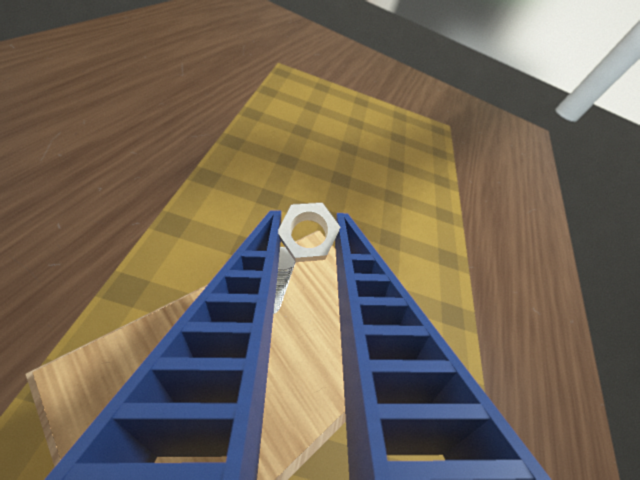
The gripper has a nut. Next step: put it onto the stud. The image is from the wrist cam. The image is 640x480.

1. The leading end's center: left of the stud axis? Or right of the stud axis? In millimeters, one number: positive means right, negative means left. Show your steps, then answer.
Leading end at (308, 236), stud at (282, 258)
Gap along the axis ≈ 10.5 mm
Pushed straight on, it lands at (300, 258)
Its miss has a component of 17.4 px right
Scale that way ≈ 3.57 px/mm
Offset = 17.4 / 3.57 = 4.9 mm
=> 4.9

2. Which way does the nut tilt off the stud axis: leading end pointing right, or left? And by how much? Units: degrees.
right, 5°

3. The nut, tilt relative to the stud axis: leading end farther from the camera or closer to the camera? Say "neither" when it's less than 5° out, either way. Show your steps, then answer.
If it were straight, the nut would be seen about 39° from end-on
It's seen about 15° from end-on
Its back end leans 39 - 15 = 24° closer to the camera, so its leading end points farther from the camera
=> farther

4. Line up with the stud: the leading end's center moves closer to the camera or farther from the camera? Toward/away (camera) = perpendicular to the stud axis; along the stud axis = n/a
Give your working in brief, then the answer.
Leading end at (308, 236), stud at (282, 258)
Gap along the axis ≈ 10.5 mm
Pushed straight on, it lands at (300, 258)
Its miss has a component of 4.8 px farther from the camera
Scale that way ≈ 2.96 px/mm
Offset = 4.8 / 2.96 = 1.6 mm
=> closer

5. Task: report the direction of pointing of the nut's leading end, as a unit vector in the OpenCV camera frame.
[-0.06, 0.24, 0.97]

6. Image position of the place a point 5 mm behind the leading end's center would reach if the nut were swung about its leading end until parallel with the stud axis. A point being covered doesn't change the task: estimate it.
(312, 224)

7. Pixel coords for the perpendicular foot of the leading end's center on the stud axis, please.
(288, 235)

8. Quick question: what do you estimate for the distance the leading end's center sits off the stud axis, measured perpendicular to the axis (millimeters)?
5.2 mm
